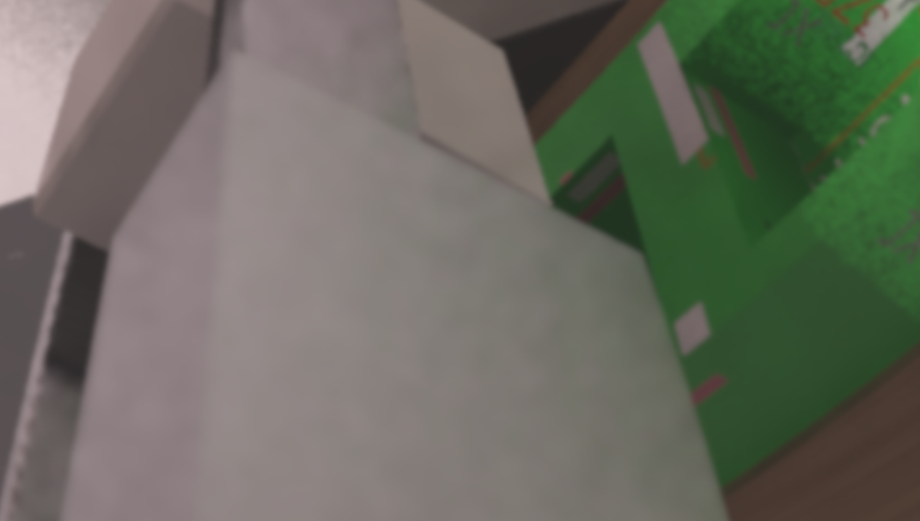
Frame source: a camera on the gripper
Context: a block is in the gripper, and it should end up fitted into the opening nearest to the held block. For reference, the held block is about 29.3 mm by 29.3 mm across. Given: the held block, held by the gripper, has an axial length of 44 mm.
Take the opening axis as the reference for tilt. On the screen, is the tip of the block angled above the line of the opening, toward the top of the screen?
No

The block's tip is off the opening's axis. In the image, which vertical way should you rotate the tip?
Up

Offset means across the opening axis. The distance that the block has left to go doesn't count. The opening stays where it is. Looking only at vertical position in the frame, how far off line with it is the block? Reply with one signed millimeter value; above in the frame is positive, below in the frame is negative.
+4.2 mm

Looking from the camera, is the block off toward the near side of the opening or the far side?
Far side

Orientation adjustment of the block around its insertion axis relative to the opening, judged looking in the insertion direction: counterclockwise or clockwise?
clockwise

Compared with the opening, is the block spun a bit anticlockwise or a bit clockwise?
anticlockwise
